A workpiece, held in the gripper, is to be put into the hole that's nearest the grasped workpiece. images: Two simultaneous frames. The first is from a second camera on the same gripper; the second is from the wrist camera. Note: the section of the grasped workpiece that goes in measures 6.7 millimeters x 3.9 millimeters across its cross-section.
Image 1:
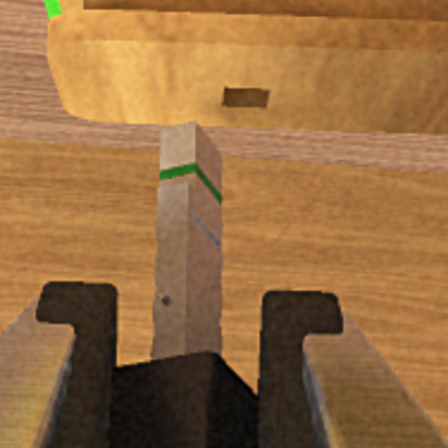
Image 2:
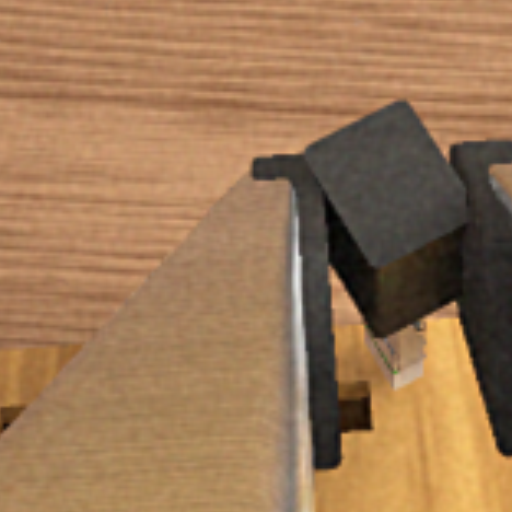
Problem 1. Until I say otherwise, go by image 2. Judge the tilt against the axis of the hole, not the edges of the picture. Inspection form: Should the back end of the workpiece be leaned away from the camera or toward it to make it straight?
The back end should be leaned 21° away from the camera.
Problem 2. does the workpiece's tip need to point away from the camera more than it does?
no
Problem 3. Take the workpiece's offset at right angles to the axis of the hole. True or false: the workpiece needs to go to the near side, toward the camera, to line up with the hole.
True
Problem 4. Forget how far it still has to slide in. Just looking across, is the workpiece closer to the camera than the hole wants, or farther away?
farther away
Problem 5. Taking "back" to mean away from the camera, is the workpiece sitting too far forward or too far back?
too far back
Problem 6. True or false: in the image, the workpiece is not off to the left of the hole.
True
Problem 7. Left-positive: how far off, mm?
-5.1 mm
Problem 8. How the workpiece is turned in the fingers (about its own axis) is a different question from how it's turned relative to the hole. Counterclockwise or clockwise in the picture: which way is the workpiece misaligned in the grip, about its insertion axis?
counterclockwise
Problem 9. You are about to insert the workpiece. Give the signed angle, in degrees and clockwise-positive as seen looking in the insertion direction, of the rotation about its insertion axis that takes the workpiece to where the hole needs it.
+25°
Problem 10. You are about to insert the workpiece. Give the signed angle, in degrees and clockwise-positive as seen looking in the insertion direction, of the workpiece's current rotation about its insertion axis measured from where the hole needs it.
-25°
